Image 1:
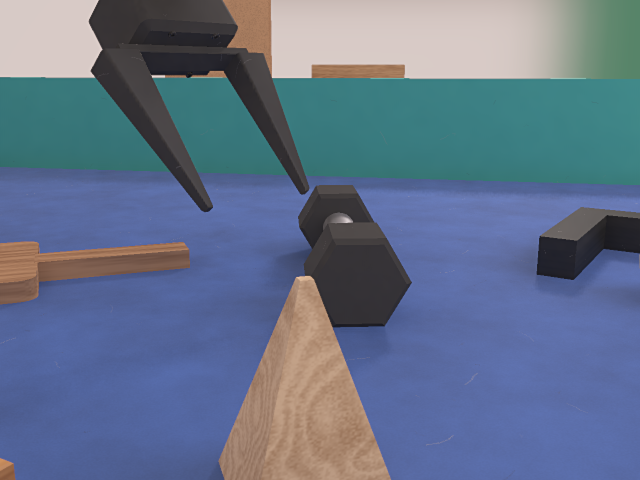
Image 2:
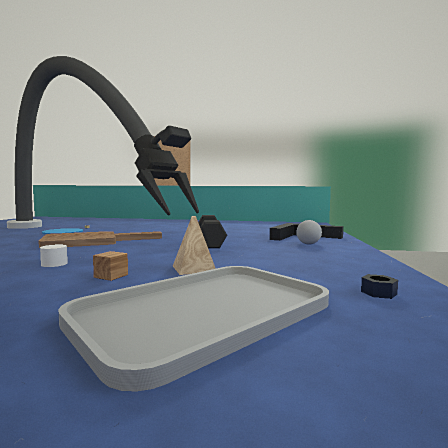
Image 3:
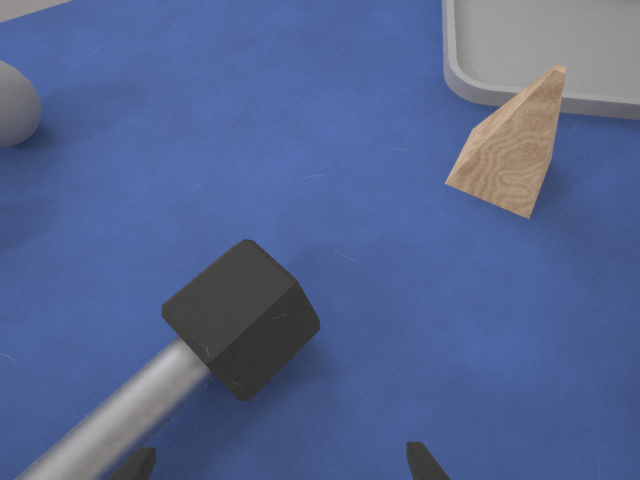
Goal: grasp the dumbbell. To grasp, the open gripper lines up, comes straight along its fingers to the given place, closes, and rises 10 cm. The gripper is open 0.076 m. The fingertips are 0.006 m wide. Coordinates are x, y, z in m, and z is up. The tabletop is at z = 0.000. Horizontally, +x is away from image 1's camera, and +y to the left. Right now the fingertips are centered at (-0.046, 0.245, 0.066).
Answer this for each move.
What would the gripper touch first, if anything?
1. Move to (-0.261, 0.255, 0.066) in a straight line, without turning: Nothing
